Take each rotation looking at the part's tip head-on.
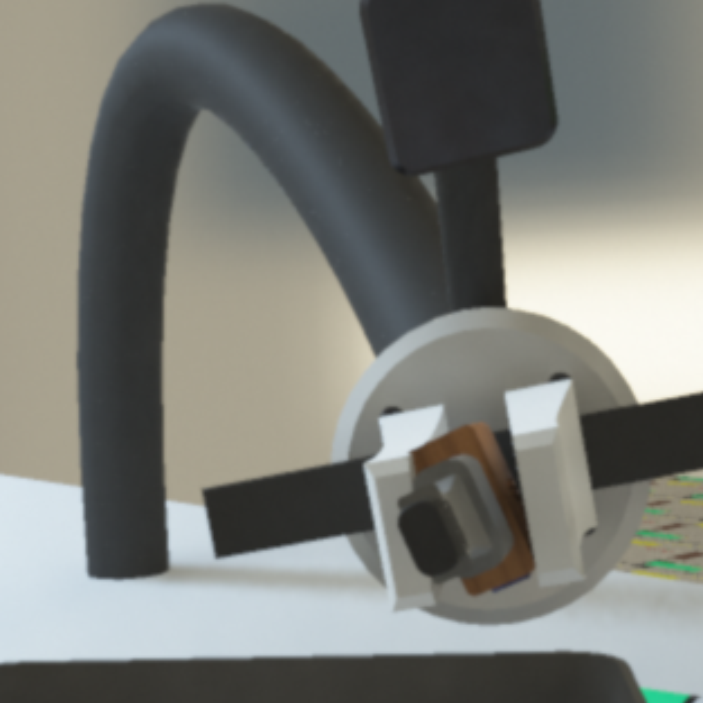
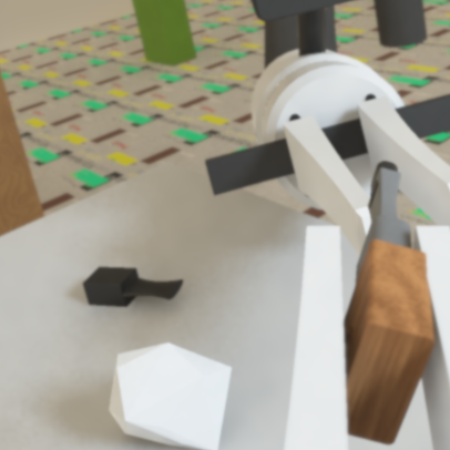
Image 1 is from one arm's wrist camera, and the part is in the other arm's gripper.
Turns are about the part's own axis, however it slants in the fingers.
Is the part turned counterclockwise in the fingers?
yes
